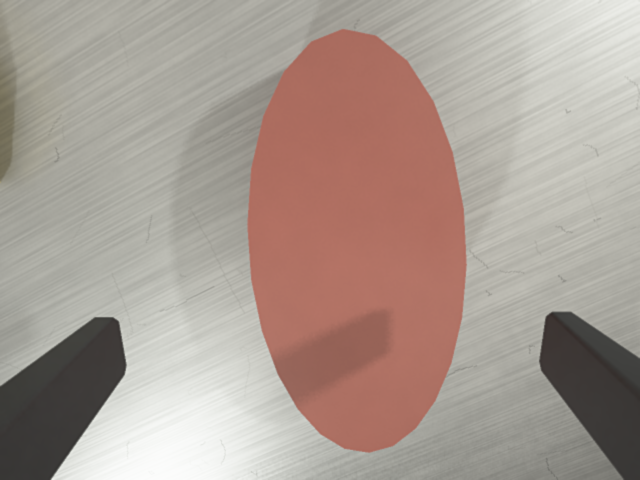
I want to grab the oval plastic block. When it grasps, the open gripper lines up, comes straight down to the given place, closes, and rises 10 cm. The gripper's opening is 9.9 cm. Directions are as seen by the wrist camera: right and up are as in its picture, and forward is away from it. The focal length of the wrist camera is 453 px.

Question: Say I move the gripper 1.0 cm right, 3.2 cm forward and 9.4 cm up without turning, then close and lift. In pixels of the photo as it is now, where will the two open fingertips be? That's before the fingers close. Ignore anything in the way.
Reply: (201, 16) and (524, 8)

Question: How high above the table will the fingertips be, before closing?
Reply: 1.8 cm

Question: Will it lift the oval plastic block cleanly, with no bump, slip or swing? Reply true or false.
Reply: false
